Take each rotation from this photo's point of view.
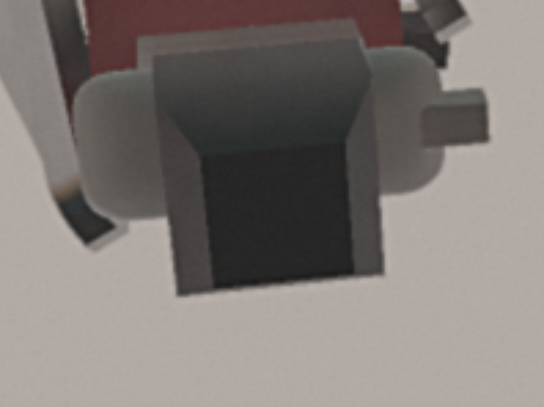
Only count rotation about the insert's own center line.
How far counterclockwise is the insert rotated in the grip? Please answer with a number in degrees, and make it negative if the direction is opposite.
-27
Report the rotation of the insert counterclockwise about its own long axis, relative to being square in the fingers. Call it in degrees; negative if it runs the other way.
-27
